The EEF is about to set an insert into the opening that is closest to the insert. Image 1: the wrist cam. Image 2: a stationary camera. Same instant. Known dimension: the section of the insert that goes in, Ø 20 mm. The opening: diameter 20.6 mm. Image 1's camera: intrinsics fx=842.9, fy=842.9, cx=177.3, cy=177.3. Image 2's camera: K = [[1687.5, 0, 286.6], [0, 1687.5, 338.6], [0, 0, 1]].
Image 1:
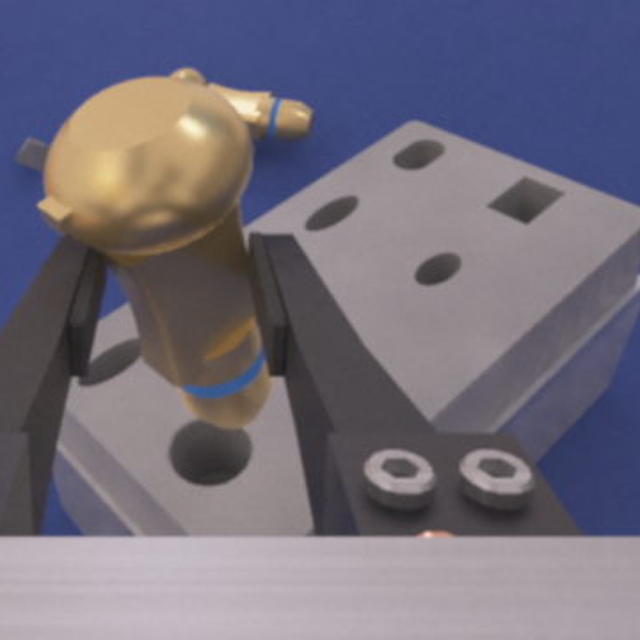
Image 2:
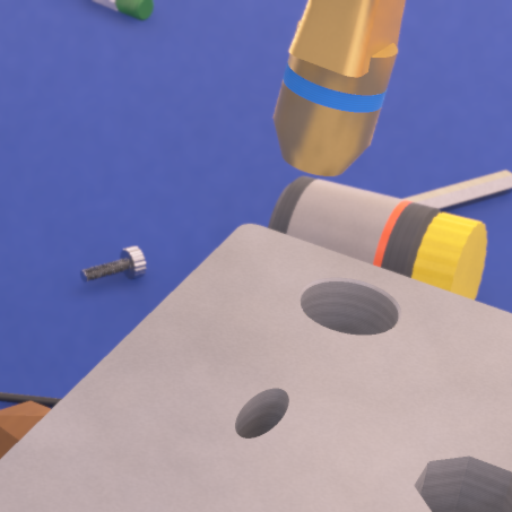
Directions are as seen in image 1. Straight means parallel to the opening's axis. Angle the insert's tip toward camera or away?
toward
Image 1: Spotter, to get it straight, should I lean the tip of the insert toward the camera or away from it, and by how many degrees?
Toward the camera, 2°
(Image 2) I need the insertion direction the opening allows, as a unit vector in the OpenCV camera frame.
[-0.15, 0.83, 0.54]
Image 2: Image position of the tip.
(312, 162)
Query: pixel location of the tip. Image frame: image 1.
(234, 404)
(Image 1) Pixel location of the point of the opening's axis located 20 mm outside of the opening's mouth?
(200, 394)
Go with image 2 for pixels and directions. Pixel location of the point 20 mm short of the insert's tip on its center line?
(339, 68)
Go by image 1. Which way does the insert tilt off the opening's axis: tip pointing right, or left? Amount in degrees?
8° right
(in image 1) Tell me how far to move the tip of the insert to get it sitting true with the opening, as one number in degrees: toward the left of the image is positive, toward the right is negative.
8°
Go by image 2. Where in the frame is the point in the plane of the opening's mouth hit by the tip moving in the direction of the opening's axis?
(290, 282)
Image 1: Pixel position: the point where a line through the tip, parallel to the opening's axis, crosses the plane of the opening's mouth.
(245, 484)
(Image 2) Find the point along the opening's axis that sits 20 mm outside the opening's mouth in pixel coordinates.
(367, 221)
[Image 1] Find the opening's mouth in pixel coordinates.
(210, 448)
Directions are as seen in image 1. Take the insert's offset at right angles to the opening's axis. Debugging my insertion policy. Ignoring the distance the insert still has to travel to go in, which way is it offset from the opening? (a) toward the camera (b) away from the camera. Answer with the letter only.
a
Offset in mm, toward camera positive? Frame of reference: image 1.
11.8 mm
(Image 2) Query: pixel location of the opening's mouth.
(350, 305)
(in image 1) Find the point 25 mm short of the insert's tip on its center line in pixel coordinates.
(206, 326)
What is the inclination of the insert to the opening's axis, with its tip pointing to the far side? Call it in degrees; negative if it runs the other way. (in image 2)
-6
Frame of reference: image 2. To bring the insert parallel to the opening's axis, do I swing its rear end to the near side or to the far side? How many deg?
6° to the near side
